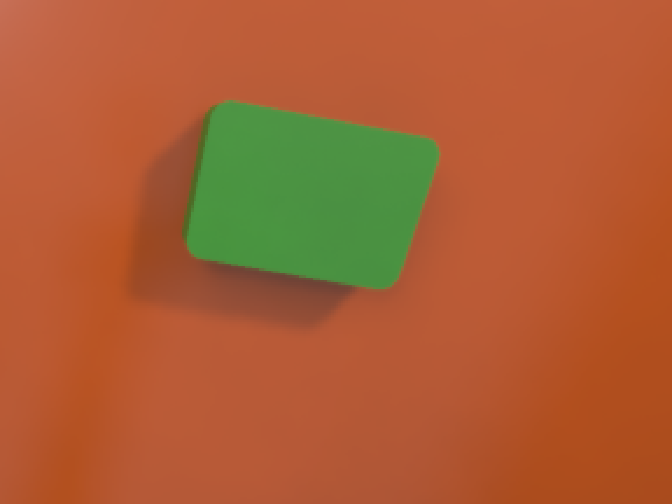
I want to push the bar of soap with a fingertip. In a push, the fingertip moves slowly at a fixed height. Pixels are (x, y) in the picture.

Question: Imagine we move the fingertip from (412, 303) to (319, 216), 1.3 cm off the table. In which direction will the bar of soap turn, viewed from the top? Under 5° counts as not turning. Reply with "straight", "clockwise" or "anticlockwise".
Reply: straight
